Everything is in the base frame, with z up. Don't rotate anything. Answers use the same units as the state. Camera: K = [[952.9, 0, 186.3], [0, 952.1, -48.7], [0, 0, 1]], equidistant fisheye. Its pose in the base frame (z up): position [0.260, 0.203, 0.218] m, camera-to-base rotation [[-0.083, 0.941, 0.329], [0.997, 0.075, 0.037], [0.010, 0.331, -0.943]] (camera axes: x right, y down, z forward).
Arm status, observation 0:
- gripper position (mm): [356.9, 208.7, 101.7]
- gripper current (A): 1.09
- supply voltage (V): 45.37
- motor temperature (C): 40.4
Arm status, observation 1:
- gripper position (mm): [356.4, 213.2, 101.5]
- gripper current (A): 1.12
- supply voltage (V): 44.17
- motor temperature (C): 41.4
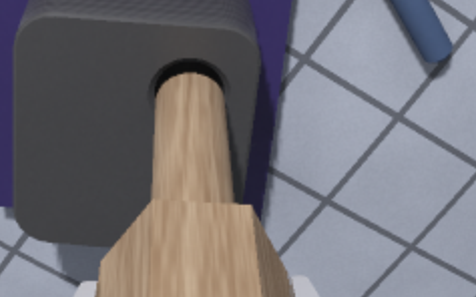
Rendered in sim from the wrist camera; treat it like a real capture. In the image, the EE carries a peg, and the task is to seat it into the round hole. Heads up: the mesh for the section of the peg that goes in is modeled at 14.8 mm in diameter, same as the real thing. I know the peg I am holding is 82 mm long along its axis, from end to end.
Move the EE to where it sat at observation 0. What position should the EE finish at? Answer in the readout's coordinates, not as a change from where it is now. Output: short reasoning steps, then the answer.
Now at [356.4, 213.2, 101.5]
Move by [0.5, -4.5, 0.2]
x: 356.4 + 0.5 = 356.9
y: 213.2 - 4.5 = 208.7
z: 101.5 + 0.2 = 101.7
=> [356.9, 208.7, 101.7]
